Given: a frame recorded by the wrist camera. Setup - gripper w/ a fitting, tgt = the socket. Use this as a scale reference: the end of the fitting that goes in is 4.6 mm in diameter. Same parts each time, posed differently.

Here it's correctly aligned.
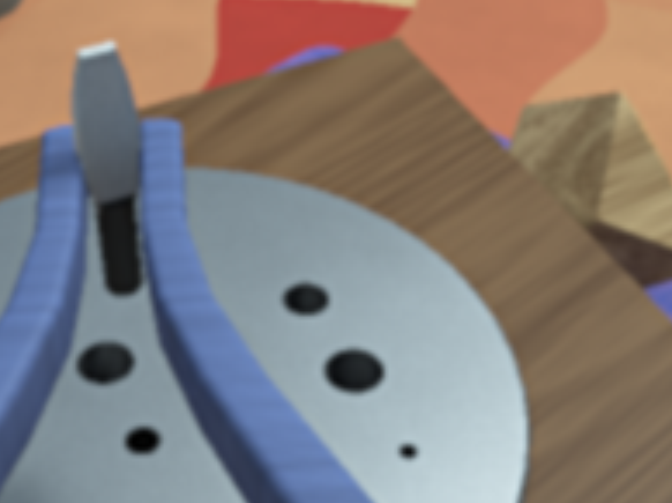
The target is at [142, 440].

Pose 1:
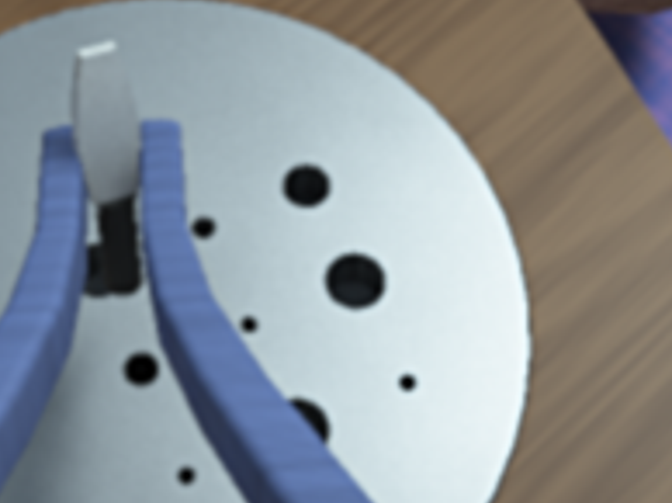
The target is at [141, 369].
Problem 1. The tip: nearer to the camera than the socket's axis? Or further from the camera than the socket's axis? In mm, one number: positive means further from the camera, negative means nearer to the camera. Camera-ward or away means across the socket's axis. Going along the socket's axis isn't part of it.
3
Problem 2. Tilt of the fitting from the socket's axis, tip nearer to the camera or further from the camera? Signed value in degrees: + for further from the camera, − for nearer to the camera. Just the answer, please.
-24

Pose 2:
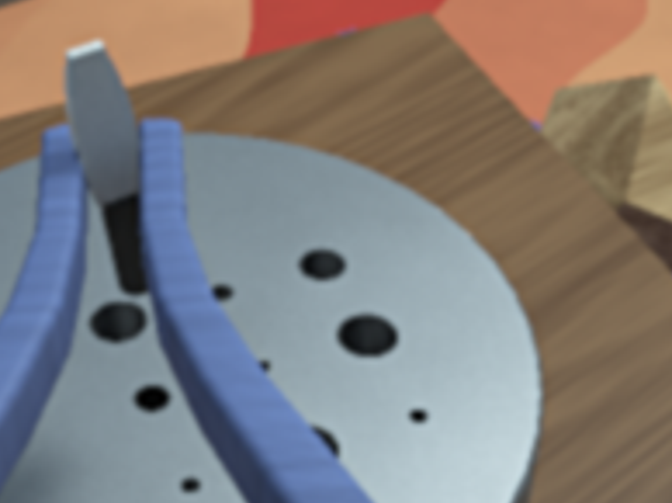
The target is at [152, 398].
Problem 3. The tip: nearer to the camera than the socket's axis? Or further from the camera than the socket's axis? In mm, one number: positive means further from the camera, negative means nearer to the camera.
-4
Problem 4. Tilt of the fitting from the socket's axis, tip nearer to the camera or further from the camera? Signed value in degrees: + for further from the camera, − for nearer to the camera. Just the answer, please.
-1

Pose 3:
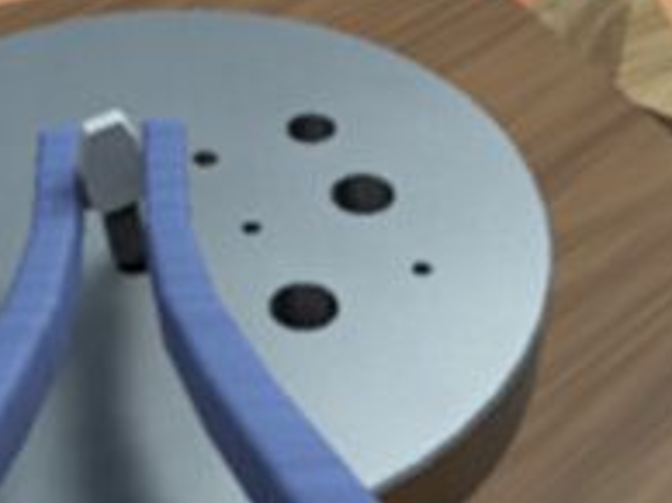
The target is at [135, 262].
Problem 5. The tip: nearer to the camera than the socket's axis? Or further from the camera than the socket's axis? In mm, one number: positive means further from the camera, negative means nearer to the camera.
2
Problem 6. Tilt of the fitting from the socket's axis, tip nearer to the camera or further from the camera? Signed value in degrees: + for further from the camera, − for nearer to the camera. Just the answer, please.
26

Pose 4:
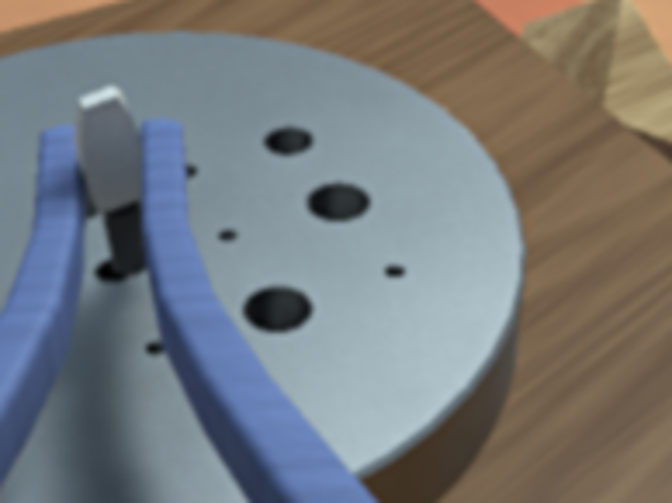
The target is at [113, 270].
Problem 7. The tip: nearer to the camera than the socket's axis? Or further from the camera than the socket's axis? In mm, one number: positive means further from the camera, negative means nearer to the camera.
-2
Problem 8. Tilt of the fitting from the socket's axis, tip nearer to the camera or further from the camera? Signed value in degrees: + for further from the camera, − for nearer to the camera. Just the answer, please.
20

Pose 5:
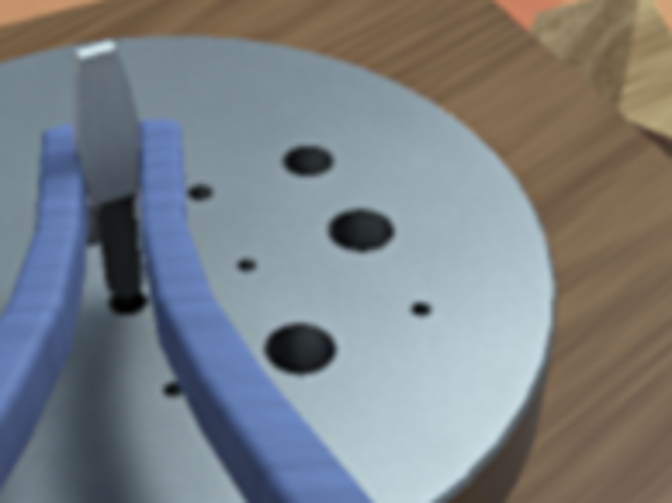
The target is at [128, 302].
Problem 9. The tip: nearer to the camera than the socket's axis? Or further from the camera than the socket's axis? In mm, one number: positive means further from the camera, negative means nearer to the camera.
0
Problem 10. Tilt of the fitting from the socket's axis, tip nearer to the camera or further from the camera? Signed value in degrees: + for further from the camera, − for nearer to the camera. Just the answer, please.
0

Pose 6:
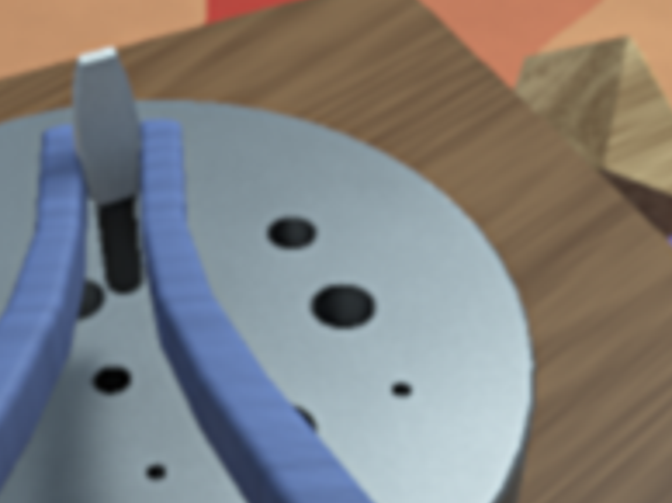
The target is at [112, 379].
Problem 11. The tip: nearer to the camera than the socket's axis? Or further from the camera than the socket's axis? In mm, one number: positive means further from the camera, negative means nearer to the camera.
5
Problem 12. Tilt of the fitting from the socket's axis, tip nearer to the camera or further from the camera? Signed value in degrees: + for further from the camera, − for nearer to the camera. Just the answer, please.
2

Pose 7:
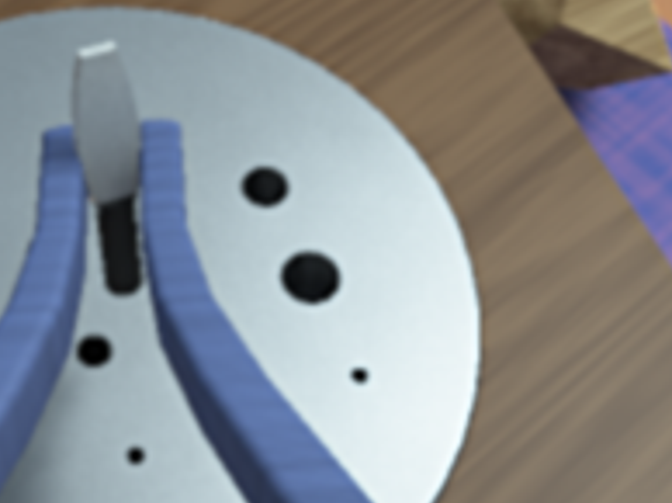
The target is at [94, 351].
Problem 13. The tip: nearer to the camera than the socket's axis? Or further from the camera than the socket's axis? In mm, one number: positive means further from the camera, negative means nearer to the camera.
-1
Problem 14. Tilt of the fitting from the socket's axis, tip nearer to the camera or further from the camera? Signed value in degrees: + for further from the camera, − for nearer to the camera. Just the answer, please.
-18
